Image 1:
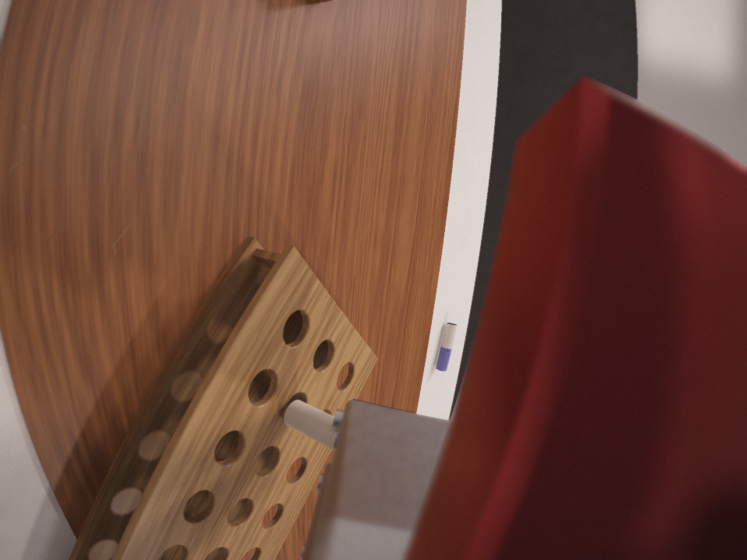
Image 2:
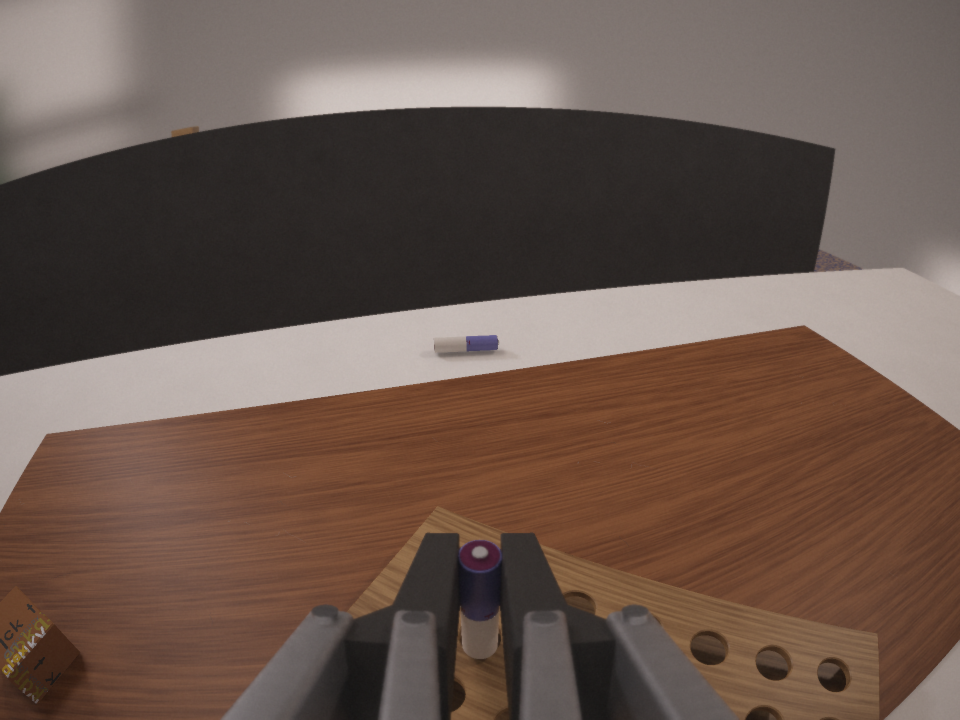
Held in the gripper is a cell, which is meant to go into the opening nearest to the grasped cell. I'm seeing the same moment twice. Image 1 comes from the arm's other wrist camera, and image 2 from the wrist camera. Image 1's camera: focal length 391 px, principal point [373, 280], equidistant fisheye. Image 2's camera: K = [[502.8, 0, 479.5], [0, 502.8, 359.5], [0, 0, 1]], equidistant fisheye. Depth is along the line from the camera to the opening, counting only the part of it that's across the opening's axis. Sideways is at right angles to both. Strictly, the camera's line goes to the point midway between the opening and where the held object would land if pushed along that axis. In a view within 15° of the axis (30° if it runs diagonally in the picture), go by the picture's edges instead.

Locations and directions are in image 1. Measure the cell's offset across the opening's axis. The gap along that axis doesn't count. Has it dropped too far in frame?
Yes
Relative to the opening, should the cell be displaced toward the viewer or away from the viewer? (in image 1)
Away from the viewer
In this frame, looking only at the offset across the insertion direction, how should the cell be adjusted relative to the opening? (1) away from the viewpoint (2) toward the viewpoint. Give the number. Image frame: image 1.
1
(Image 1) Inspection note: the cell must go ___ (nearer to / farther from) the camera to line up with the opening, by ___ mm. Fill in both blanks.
Farther from, 4 mm
